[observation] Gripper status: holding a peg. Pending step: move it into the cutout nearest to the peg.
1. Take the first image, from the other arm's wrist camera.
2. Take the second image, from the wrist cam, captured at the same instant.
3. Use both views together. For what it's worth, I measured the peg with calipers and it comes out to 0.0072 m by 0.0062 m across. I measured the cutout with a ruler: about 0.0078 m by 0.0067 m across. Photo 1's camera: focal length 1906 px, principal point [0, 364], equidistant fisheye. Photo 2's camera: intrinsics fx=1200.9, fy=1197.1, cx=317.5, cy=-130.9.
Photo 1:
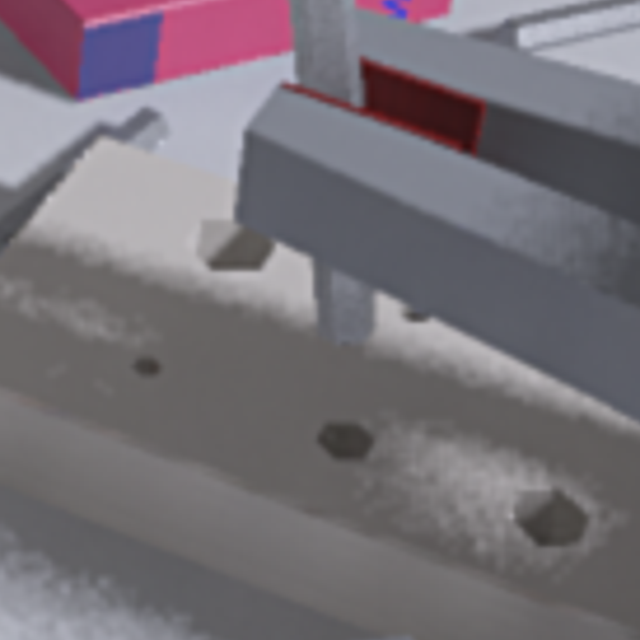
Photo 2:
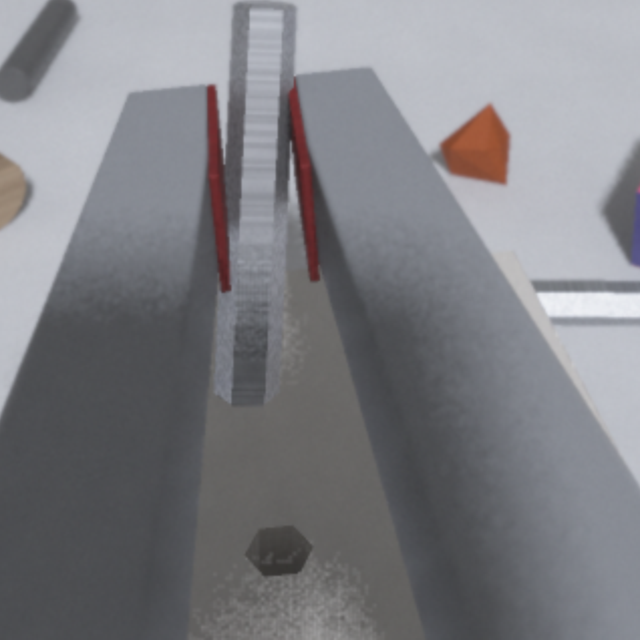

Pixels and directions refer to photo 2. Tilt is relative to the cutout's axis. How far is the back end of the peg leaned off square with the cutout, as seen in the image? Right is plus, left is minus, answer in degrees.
4°

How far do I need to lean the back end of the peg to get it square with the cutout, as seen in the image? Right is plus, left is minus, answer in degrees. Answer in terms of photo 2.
-4°

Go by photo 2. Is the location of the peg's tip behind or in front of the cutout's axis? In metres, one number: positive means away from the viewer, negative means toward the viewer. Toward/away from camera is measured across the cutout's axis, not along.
+0.002

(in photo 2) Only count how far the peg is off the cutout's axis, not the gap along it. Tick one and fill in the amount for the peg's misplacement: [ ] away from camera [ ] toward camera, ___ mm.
Away from camera, 2 mm

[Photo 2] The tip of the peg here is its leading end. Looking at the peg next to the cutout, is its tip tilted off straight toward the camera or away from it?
Its tip is tilted off toward the camera.

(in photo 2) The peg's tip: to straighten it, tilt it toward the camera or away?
Away, by 16°.

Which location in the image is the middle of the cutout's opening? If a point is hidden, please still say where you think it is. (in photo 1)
[345, 440]

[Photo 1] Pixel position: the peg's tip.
[347, 332]

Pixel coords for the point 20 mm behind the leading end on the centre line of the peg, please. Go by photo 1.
[336, 177]

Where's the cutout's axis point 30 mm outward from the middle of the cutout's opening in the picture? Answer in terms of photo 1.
[391, 251]

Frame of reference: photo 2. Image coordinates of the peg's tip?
[246, 396]

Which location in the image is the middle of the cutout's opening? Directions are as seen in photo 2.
[279, 550]

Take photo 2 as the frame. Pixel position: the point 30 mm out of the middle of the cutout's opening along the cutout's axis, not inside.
[275, 319]

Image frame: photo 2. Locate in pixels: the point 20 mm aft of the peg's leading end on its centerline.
[255, 213]

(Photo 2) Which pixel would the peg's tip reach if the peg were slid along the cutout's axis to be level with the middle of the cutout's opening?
[250, 537]

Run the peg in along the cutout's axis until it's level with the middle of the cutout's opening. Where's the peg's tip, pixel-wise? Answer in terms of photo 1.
[320, 448]

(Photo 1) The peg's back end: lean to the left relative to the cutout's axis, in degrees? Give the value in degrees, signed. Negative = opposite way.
+15
